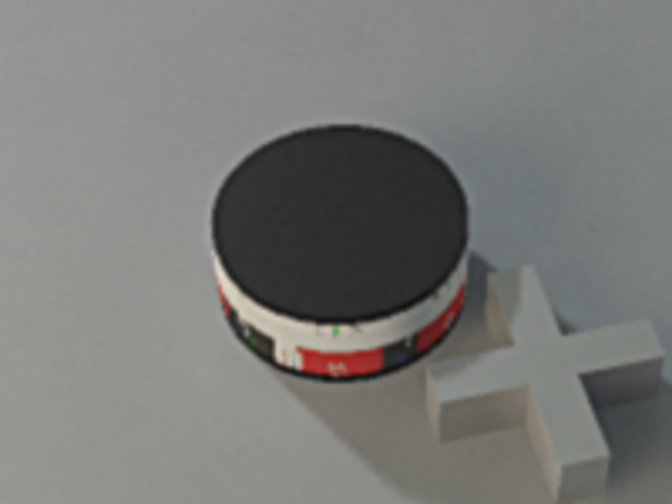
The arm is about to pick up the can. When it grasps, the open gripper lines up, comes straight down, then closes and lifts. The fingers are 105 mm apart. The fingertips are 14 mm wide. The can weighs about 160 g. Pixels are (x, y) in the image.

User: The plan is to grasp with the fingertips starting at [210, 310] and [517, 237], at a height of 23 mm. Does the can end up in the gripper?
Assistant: Yes
